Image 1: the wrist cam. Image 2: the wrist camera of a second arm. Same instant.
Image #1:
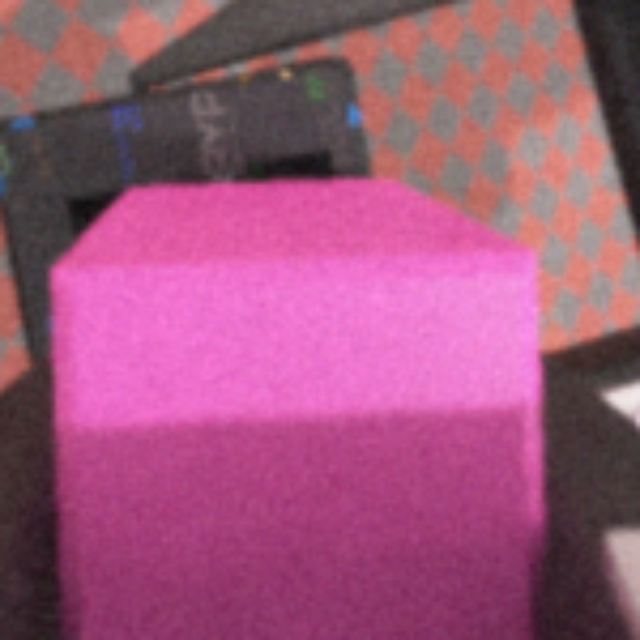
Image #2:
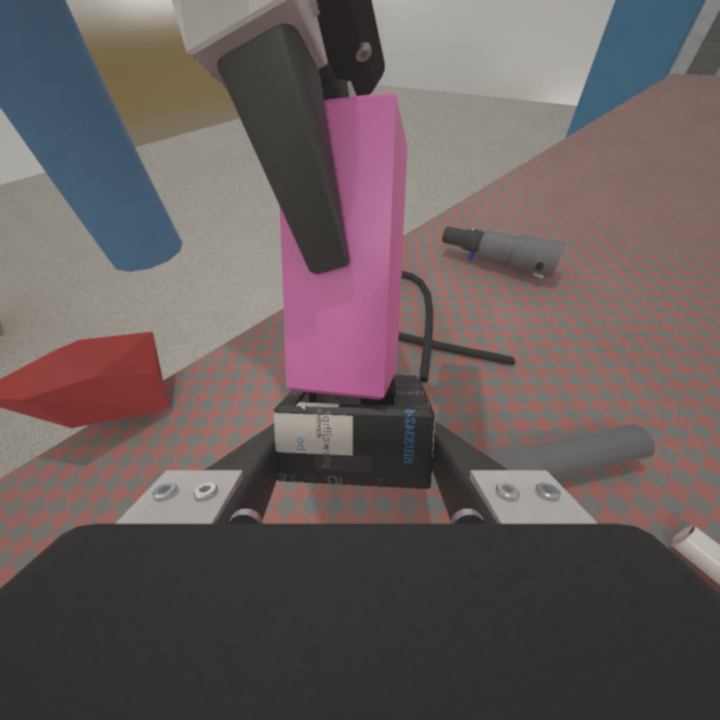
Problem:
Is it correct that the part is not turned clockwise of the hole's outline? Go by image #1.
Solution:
No
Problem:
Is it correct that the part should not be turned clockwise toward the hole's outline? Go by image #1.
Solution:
Yes
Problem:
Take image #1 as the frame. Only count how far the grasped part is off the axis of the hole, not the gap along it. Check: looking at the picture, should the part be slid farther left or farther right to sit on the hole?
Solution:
Farther left
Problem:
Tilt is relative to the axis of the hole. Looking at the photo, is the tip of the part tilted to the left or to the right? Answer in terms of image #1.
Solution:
To the left.
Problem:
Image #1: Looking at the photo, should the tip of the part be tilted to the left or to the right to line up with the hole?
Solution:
To the right.
